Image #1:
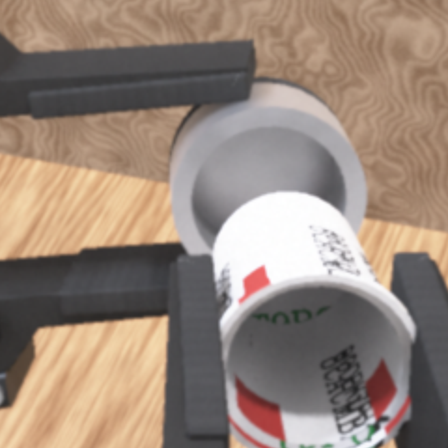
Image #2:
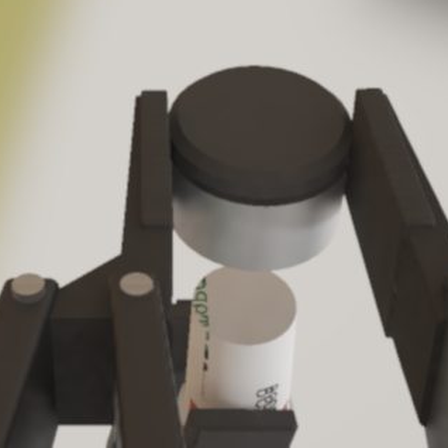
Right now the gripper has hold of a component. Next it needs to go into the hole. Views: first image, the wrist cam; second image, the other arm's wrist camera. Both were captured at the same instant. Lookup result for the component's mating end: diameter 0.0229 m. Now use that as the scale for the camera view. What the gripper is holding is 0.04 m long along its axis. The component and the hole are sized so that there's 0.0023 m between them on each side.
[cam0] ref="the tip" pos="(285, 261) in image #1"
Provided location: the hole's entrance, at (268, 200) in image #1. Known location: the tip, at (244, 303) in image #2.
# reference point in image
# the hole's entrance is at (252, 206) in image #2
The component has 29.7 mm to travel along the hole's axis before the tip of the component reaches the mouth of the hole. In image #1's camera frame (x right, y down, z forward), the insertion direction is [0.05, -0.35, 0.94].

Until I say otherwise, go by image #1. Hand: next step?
It's lined up and straight, so push it straight in.
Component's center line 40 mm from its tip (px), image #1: (315, 373)
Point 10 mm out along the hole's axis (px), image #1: (273, 219)
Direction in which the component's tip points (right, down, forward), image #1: [0.05, -0.35, 0.94]
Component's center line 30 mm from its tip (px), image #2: (237, 385)
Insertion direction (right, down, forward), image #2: [-0.03, -0.78, -0.62]
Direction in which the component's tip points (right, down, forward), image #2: [-0.03, -0.78, -0.62]
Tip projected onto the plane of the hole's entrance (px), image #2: (252, 206)
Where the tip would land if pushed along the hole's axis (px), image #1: (268, 200)
